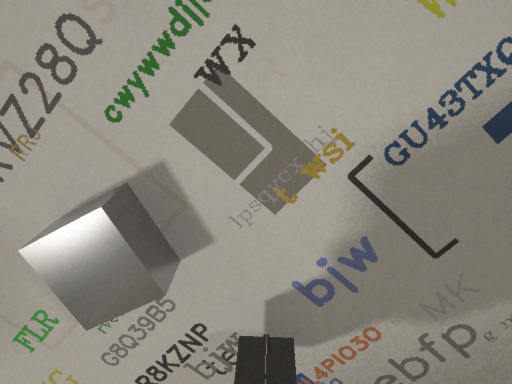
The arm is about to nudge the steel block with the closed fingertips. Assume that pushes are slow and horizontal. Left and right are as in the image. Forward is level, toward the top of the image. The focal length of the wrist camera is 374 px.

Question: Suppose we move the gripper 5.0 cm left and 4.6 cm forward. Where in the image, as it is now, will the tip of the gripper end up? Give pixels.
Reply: (106, 237)

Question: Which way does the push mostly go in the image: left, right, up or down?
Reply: left

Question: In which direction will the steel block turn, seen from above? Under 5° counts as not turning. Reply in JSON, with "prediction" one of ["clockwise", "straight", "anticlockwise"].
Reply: {"prediction": "anticlockwise"}

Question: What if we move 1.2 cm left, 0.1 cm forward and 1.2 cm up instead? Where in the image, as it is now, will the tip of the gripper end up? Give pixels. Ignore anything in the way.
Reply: (228, 381)
